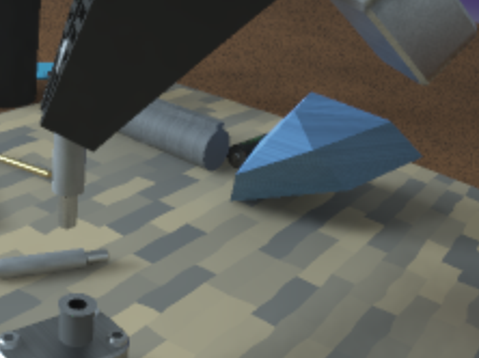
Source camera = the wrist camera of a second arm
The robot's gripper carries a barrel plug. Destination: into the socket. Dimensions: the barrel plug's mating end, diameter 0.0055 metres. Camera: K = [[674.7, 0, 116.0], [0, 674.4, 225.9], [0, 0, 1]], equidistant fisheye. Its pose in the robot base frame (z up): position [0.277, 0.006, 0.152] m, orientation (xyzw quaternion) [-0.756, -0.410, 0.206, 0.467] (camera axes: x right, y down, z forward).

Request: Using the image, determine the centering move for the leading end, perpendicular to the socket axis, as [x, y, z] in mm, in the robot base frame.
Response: [2.1, 3.5, 0.0]
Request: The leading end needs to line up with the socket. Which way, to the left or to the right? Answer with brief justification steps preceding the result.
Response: Leading end at (66, 225), socket at (77, 304)
Gap along the axis ≈ 26.3 mm
Pushed straight in, it lands at (63, 304)
Its miss has a component of 14.0 px to the left
Scale that way ≈ 3.4 px/mm
Offset = 14.0 / 3.4 = 4.1 mm
So: Right
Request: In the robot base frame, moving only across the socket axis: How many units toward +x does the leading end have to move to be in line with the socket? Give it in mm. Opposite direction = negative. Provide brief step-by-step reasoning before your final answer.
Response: Move to the right ≈ 4.1 mm, along [0.55, 0.83, 0.00]
Move away from the viewer ≈ 0.2 mm, along [-0.83, 0.55, 0.00]
x: 4.1 × 0.55 + 0.2 × -0.83 = 2.1 mm
So: +2.1
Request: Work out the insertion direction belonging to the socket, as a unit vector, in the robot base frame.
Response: [0.00, 0.00, -1.00]
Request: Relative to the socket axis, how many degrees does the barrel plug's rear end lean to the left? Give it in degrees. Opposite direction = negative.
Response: 0
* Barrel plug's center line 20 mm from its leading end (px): (69, 158)
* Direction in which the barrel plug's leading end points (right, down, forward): [-0.07, 0.87, 0.48]
